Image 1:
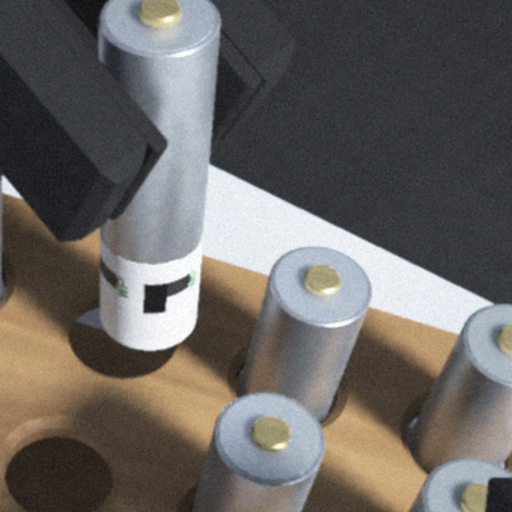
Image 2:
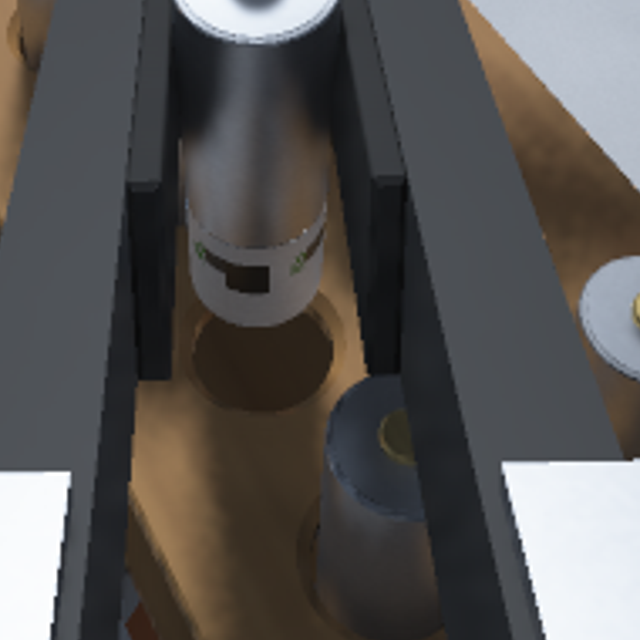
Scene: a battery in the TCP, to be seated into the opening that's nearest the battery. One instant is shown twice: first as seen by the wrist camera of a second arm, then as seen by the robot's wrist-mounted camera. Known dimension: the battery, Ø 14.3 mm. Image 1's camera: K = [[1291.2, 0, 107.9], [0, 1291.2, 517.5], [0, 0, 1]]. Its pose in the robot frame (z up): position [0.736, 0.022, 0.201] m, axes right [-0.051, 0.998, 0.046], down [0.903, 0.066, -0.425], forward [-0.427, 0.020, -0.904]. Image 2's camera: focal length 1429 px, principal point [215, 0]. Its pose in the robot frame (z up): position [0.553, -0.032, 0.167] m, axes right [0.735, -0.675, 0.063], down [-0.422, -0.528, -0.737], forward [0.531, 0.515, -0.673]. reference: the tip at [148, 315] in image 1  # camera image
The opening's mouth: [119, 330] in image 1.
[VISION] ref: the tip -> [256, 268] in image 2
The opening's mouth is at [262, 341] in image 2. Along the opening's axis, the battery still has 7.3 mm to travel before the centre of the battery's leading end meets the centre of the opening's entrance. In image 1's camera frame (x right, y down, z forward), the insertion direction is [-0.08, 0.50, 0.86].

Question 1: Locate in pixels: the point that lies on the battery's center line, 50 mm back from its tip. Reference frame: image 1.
[159, 16]
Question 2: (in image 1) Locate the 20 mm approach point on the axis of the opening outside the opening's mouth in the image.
[131, 241]
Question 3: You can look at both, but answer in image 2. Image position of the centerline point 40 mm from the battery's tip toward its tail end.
[256, 47]
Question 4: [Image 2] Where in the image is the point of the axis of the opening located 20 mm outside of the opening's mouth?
[262, 234]
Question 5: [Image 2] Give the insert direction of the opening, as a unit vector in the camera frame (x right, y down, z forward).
[0.02, 0.71, 0.71]
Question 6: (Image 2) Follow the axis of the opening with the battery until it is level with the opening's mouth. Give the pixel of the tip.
[256, 306]
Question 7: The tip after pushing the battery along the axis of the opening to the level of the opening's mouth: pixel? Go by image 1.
[143, 346]
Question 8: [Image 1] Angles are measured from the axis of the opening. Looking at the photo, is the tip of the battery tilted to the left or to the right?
To the right.
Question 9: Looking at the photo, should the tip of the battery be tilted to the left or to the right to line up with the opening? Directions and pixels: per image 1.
To the left.
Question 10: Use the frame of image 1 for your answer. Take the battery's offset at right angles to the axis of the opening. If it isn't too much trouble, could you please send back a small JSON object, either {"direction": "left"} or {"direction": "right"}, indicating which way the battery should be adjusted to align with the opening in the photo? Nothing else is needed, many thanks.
{"direction": "left"}
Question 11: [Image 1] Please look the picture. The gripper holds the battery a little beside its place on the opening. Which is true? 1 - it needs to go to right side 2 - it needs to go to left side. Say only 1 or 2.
2
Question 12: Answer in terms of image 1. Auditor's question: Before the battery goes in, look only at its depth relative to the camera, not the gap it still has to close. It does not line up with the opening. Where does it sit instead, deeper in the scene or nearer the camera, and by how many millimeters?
Nearer the camera, 2.4 mm
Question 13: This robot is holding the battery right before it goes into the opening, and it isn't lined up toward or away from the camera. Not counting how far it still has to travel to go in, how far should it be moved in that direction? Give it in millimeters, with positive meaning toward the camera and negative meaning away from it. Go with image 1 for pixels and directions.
-2.4 mm
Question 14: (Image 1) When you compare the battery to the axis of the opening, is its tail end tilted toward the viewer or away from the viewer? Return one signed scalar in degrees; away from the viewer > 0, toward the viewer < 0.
+3.7
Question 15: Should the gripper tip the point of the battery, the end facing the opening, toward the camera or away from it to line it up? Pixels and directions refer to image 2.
Toward the camera
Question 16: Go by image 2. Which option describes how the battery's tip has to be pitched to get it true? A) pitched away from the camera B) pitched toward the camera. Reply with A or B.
B
